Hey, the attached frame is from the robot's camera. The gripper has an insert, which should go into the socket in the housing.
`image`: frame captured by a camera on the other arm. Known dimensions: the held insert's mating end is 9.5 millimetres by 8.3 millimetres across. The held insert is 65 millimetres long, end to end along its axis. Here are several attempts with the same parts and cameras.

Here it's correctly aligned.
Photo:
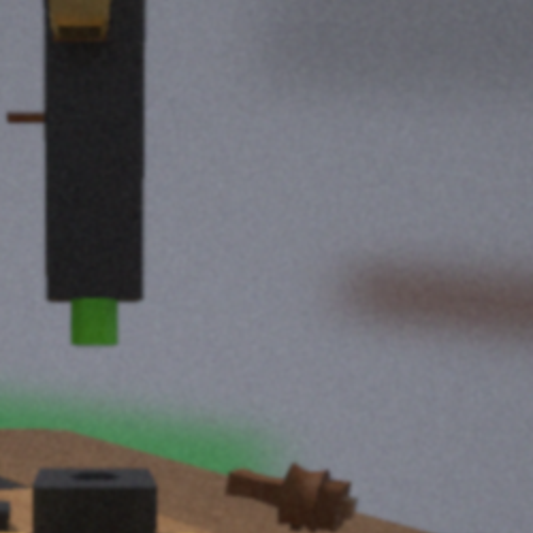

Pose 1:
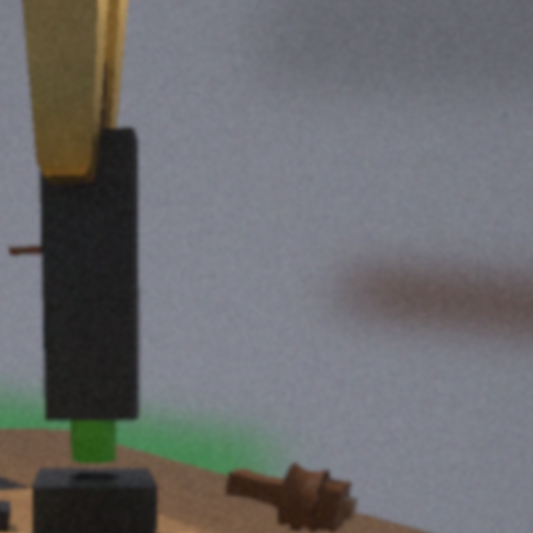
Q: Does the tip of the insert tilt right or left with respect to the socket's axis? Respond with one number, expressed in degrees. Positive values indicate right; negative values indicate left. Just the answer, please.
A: +1
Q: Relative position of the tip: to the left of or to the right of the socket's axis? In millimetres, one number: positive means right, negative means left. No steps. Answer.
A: 0
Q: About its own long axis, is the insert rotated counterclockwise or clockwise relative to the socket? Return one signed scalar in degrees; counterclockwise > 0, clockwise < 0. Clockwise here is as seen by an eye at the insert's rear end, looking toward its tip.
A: -9
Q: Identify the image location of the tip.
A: [93, 460]

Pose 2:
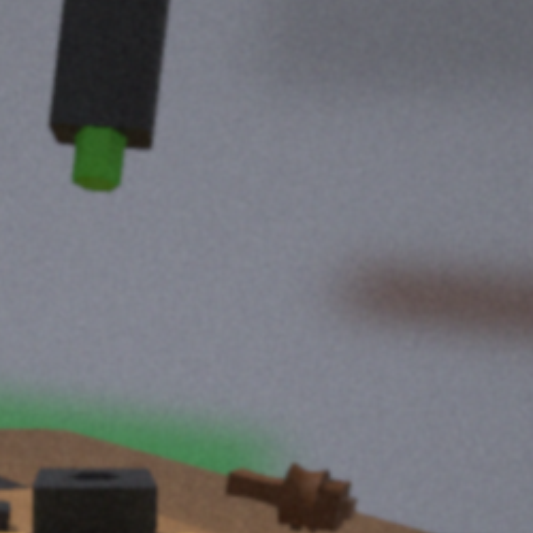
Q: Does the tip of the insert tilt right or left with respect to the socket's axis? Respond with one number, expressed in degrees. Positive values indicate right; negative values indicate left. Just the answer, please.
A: -7
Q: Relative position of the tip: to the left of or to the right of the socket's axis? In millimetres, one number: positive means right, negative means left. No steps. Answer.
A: 0
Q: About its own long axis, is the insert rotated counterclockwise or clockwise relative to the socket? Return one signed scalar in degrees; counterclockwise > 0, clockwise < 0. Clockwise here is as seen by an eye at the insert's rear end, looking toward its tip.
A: -9
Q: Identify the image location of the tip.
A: [95, 184]

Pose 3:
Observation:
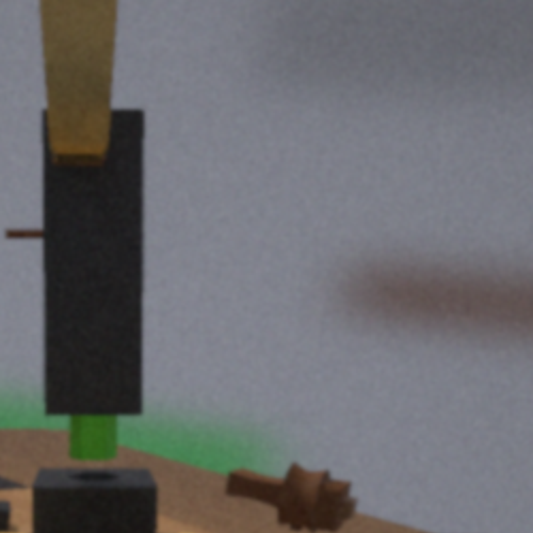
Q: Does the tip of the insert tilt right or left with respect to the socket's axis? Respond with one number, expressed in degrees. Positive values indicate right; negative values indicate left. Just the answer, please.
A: 0
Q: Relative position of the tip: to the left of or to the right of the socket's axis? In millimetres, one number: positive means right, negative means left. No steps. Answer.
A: 0
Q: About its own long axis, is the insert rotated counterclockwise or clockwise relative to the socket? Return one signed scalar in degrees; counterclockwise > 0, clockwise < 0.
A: +1
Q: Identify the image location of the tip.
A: [93, 458]

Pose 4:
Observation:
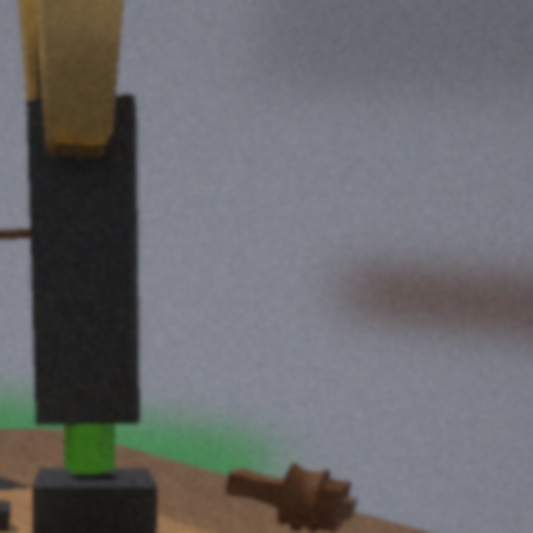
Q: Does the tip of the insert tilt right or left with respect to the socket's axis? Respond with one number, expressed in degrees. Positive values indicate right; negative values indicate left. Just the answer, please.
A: +1
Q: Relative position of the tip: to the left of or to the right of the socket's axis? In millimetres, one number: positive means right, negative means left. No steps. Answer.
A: -1
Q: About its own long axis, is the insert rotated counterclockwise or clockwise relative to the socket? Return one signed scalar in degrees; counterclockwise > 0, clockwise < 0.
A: -7
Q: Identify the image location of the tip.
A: [89, 469]

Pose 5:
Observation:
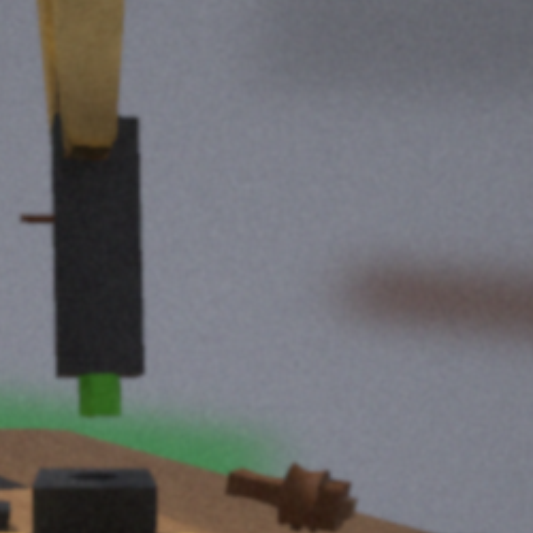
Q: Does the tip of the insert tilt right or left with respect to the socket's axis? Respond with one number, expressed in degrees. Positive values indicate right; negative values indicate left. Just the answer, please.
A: +1
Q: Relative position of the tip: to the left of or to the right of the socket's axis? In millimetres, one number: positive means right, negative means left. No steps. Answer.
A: +1
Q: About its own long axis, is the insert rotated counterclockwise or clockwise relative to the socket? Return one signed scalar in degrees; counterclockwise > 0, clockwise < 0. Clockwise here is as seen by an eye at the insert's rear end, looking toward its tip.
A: +8
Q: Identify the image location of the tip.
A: [100, 416]

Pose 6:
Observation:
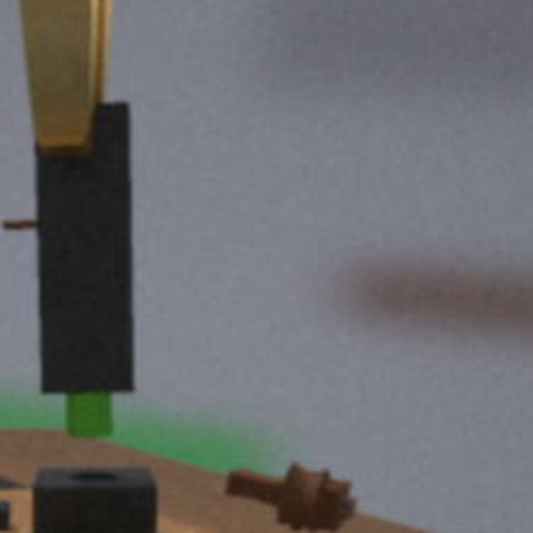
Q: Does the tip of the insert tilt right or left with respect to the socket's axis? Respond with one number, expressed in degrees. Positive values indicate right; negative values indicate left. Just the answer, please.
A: +1
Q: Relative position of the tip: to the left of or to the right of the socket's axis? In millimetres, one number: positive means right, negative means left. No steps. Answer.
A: -1
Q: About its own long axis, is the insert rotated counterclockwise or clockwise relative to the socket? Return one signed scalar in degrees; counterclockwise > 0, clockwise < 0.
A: -5
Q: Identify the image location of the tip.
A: [89, 436]

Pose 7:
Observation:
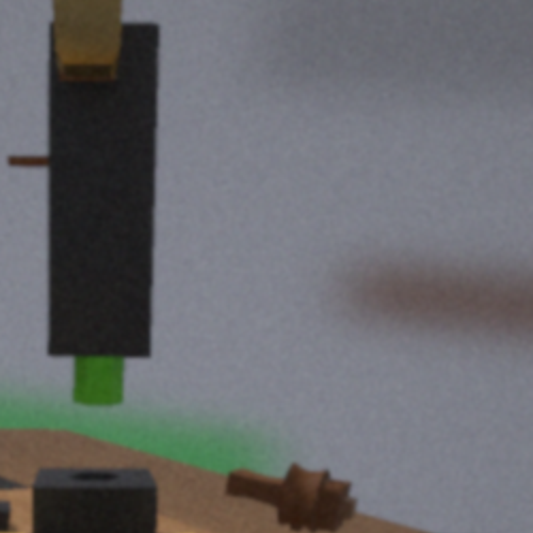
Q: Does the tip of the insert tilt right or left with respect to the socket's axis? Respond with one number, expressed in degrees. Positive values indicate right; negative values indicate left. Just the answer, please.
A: -1
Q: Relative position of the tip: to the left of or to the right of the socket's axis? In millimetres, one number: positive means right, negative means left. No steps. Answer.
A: +1
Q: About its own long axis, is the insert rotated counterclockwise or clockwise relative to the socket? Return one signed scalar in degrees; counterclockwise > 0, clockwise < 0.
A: 0
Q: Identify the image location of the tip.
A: [98, 403]
